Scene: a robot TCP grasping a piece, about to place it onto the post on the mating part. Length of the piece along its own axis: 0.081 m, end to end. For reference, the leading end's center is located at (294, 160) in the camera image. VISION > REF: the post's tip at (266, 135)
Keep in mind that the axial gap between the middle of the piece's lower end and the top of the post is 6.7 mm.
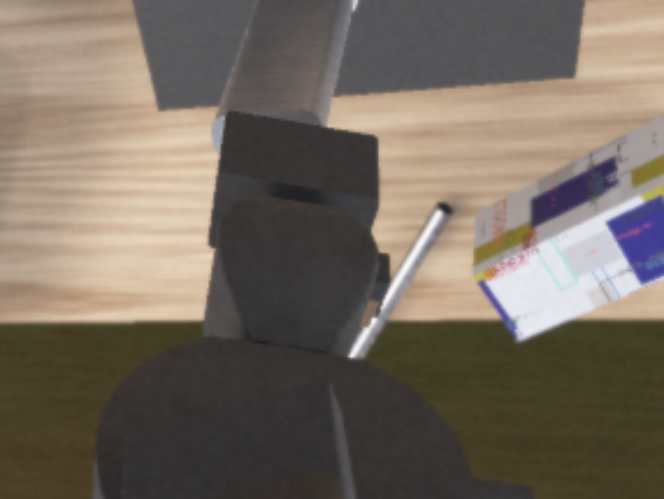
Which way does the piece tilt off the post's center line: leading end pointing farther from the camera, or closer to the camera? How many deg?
0°

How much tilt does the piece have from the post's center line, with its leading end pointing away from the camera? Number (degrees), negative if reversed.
0

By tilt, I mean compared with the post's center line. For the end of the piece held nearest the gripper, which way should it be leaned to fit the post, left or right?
left

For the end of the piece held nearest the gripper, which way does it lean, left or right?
right

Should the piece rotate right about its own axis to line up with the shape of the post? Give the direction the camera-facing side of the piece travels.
no

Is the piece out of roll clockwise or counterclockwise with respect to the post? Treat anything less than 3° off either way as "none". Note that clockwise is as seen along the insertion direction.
clockwise

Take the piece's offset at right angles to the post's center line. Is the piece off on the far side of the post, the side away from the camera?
No

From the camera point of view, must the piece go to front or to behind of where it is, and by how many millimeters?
To behind, 1.6 mm

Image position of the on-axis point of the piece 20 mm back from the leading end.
(289, 249)

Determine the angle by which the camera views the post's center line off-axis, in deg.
32

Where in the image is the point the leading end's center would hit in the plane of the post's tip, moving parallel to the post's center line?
(301, 134)

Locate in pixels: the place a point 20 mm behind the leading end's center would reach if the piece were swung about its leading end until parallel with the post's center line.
(273, 244)
